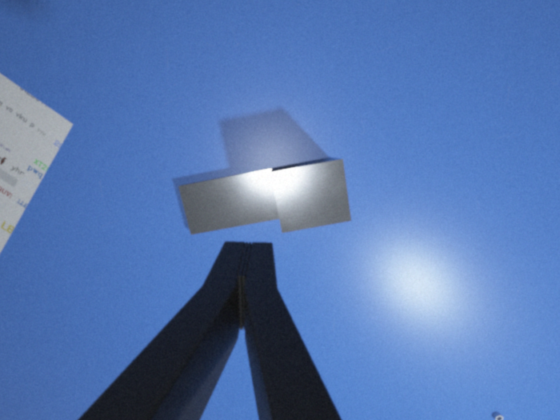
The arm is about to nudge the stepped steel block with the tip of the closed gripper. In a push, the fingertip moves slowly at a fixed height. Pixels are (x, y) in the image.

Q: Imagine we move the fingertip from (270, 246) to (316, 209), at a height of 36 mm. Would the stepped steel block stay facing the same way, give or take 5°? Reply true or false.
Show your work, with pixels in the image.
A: In the image, it goes mostly right.
The center of mass is at (290, 193).
The push's line passes below the center of mass.
Pushing right, below the center of mass, turns it counterclockwise.
Answer: false
